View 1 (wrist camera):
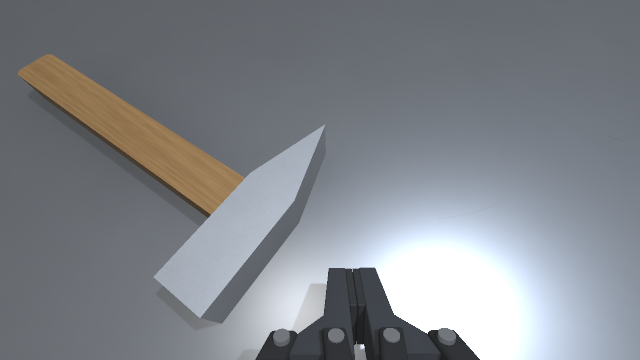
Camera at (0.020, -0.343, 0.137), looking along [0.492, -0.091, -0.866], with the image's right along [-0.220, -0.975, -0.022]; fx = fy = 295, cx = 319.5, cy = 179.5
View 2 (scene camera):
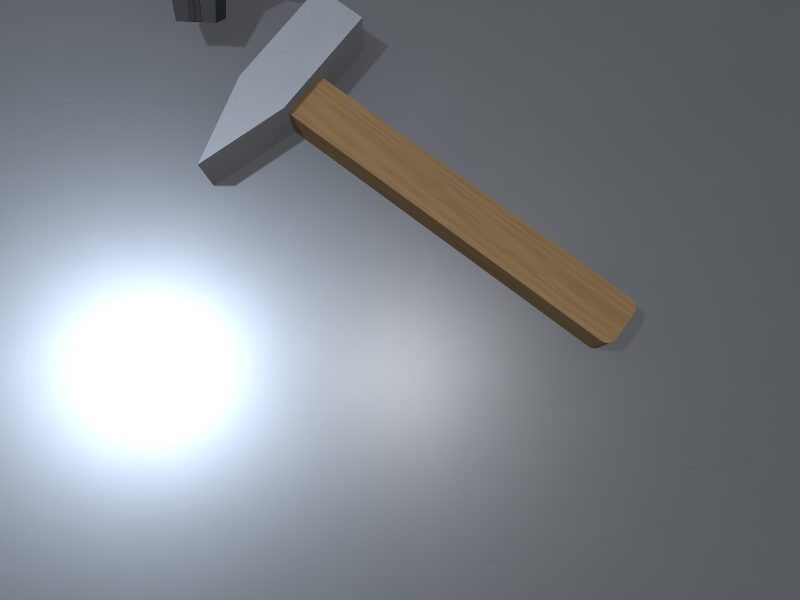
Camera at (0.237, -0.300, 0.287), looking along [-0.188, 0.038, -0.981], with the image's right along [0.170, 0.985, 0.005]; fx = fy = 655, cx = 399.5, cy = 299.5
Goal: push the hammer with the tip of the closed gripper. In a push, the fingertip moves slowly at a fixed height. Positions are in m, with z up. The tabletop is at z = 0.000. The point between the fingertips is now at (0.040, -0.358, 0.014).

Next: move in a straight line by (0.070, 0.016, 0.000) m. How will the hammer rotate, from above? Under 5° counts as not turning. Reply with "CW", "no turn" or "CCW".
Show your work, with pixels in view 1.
The push goes from (351, 286) to (283, 153).
In view 1, it goes mostly up.
The center of mass is at (237, 213).
The push's line passes right of the center of mass.
Pushing up, right of the center of mass, turns it counterclockwise.
Answer: CCW

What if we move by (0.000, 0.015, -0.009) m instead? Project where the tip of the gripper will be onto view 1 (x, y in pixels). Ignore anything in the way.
(316, 298)

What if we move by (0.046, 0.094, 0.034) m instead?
(60, 197)

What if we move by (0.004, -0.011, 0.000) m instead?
(376, 270)

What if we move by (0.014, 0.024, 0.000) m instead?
(285, 265)
